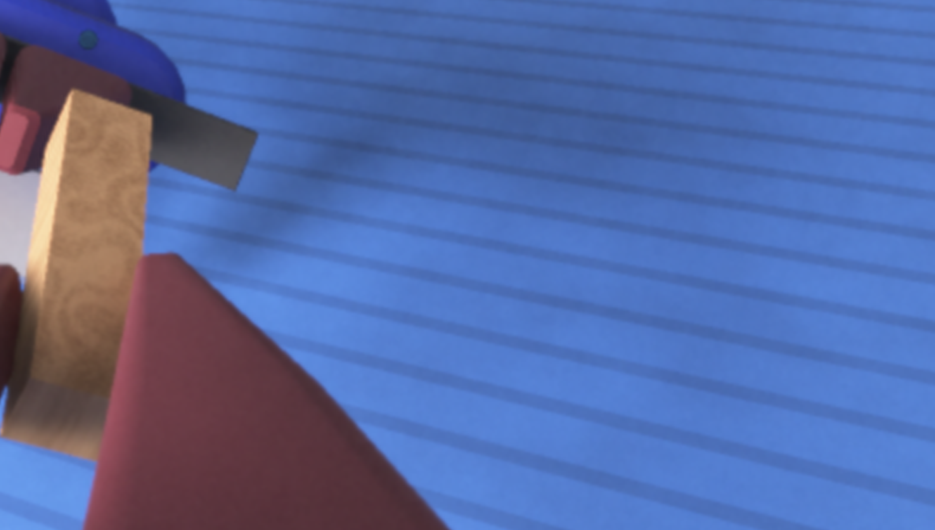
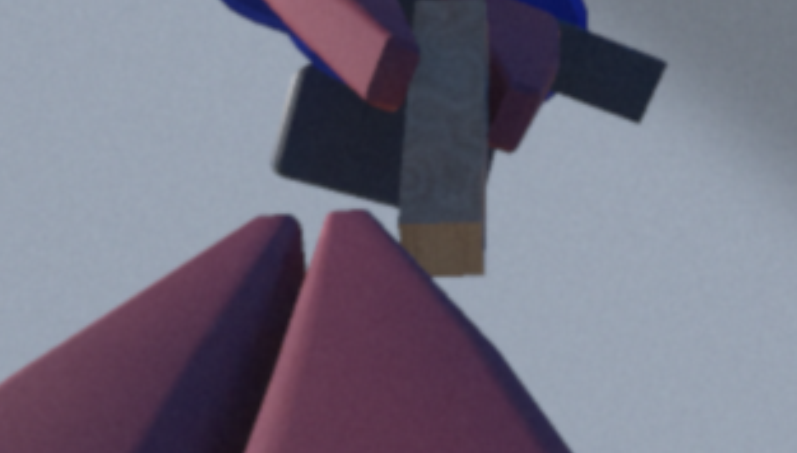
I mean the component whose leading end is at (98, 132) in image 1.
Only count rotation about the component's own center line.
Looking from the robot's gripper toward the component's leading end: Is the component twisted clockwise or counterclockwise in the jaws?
clockwise
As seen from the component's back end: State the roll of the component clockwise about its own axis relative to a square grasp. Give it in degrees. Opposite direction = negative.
27
